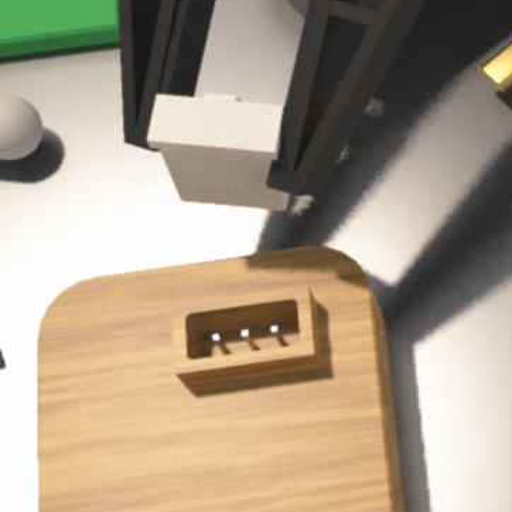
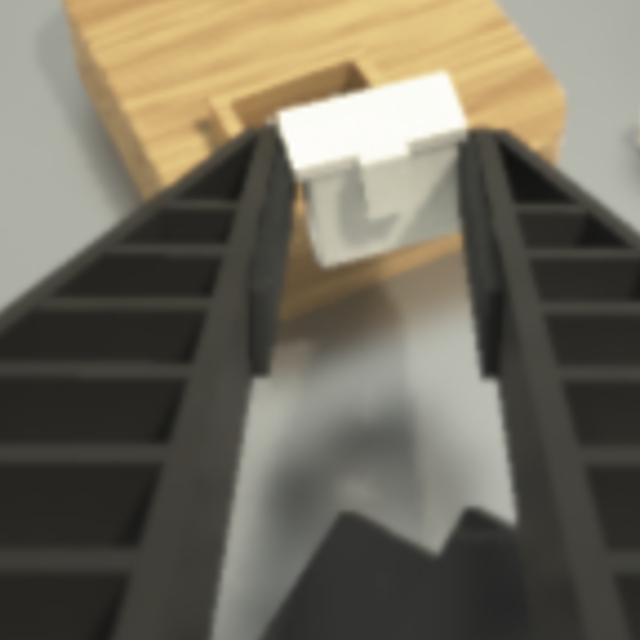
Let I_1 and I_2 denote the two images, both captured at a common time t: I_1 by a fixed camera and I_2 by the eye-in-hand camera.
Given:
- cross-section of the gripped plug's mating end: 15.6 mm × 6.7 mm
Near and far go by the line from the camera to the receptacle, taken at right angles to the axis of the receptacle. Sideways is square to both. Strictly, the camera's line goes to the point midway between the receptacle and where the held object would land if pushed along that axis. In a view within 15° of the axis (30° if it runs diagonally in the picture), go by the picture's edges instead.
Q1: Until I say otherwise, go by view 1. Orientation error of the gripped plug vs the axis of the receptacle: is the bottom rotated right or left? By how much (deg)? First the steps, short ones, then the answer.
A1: Bottom at (236, 187)
10 mm back along its center line: (225, 152)
If it were straight, that would be at (219, 153)
The difference has a component of 5.9 px right
At about 7.22 px/mm, that's 5.9 / 7.22 = 0.8 mm
Its upper end leans asin(0.8 / 10) = 5° that way, so its bottom points left
Answer: 5 degrees left

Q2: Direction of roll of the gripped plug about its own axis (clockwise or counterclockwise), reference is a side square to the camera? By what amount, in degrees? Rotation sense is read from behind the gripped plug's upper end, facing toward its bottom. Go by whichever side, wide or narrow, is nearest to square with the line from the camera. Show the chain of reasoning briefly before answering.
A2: Across its bottom, its midline runs from (183, 182) to (289, 192)
Square to the camera, that would run from (184, 202) to (288, 171)
So it's rolled about 25° clockwise
Answer: 25 degrees clockwise

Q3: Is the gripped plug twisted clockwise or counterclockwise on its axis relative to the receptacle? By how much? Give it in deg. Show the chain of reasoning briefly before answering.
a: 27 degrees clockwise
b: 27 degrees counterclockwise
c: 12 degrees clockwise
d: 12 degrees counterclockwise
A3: Across its bottom, its midline runs from (183, 182) to (289, 192)
Matched to the receptacle, that would run from (182, 192) to (290, 182)
So it's rolled about 12° clockwise
Answer: c

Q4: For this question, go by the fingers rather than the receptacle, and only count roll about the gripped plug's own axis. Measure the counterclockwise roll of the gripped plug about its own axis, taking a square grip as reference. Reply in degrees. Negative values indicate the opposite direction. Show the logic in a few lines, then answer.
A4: Across its bottom, its midline runs from (183, 182) to (289, 192)
Square in the fingers, that would run from (187, 170) to (286, 204)
So it's rolled about 15° counterclockwise
Answer: +15

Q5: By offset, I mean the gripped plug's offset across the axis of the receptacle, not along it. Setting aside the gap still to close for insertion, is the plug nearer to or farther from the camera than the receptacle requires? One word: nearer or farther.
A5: farther

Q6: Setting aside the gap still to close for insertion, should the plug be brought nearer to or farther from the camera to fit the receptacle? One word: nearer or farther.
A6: nearer
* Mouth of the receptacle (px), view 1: (242, 329)
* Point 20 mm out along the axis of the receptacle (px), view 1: (204, 271)
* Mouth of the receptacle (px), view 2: (303, 99)
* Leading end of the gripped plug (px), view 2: (384, 226)
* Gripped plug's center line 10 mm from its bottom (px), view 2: (377, 169)
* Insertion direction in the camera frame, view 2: [-0.03, 0.63, 0.78]
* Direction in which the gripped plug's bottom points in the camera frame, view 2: [0.05, 0.59, 0.80]
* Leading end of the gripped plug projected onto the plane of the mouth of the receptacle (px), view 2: (383, 235)
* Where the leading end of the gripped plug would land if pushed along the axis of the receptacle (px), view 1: (239, 192)
